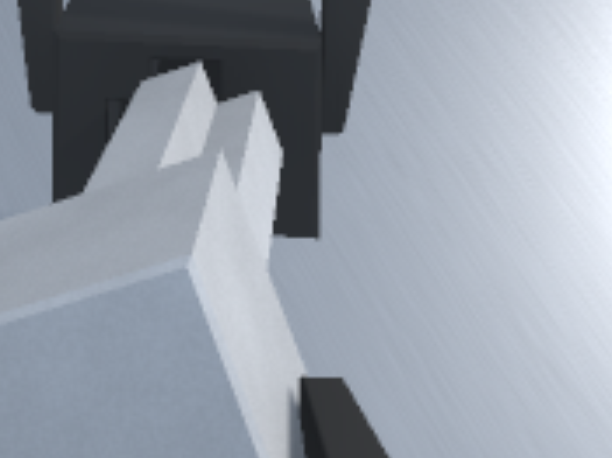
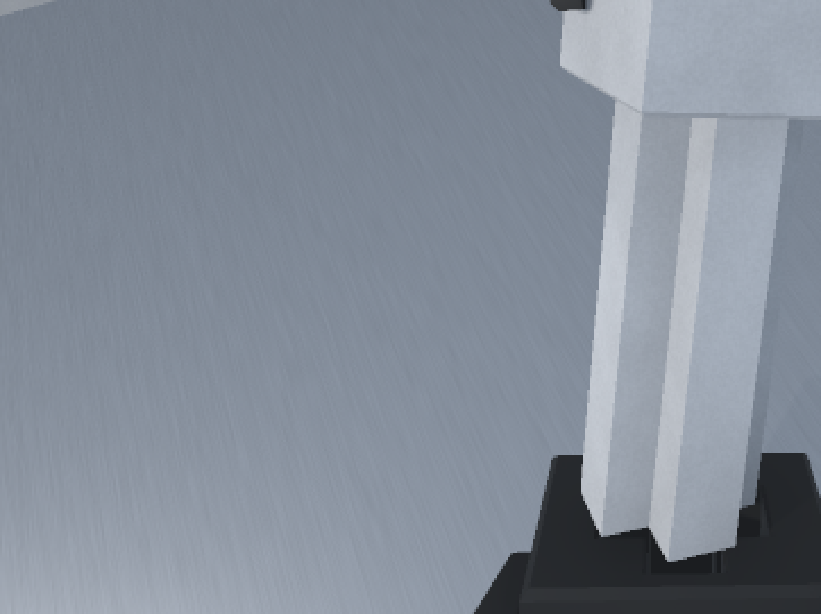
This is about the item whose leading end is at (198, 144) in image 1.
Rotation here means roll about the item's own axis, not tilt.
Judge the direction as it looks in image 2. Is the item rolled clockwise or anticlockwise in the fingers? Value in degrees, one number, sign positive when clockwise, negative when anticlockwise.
-22
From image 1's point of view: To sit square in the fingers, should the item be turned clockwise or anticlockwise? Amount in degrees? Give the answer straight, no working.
clockwise, 22°
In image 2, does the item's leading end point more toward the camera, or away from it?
away
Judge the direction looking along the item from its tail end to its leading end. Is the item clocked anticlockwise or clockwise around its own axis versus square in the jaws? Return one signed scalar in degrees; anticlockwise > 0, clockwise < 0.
22
